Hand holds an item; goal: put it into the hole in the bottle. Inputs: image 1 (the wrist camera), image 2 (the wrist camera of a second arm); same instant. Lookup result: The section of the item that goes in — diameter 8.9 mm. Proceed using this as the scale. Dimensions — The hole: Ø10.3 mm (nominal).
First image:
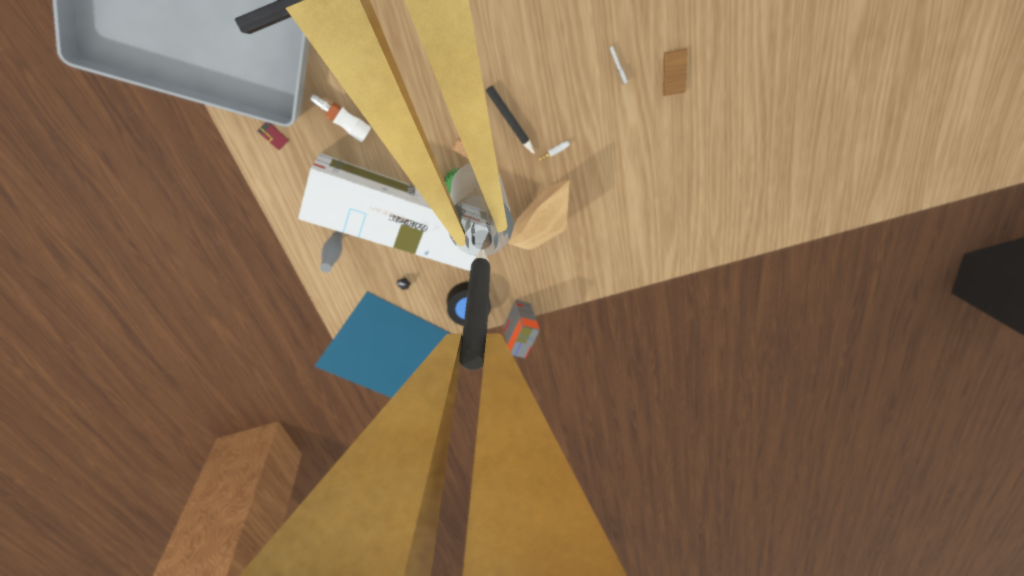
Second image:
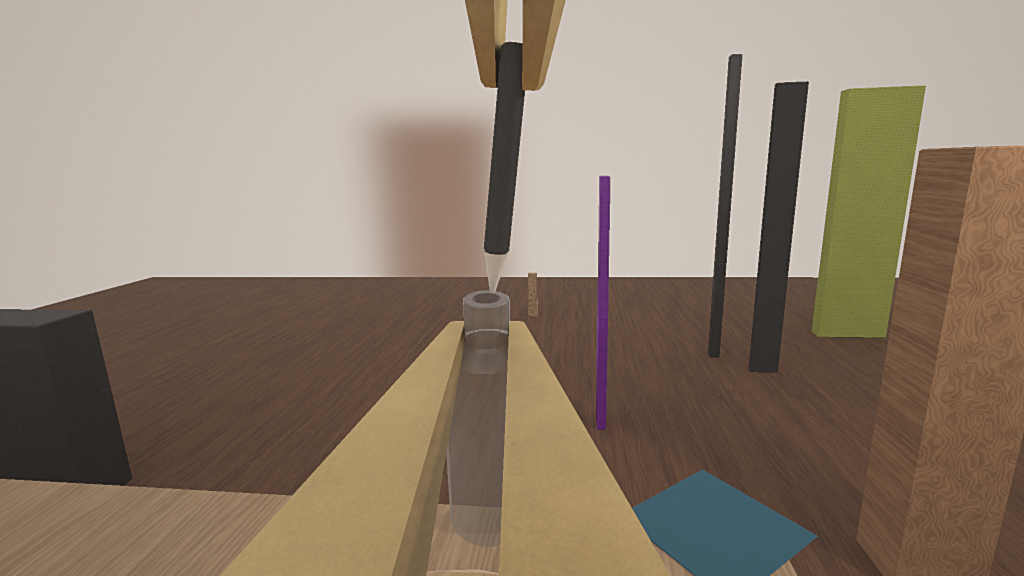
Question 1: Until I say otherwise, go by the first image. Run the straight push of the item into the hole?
No. Tilt the item's back end 4 degrees right and 5 degrees closer to the camera, pivoting on its tip. Shift the item 6 mm closer to the camera. Then slide it straight in.
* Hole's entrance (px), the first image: [481, 239]
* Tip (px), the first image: [482, 250]
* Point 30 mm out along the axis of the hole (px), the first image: [483, 263]
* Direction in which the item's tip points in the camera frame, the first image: [-0.02, -0.52, 0.85]
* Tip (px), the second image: [492, 292]
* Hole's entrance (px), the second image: [486, 298]
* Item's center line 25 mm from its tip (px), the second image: [498, 226]
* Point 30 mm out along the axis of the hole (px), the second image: [484, 217]
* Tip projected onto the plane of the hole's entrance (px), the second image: [492, 292]
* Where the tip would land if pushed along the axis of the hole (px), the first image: [482, 250]
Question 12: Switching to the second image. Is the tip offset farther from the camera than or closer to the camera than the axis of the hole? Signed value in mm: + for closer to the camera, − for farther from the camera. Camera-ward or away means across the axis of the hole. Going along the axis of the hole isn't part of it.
-5
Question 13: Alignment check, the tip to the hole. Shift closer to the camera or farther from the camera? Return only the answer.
Closer
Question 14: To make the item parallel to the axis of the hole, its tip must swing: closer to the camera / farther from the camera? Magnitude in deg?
4 degrees farther
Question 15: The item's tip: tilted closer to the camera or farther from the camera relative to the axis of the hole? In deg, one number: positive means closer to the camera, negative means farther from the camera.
4
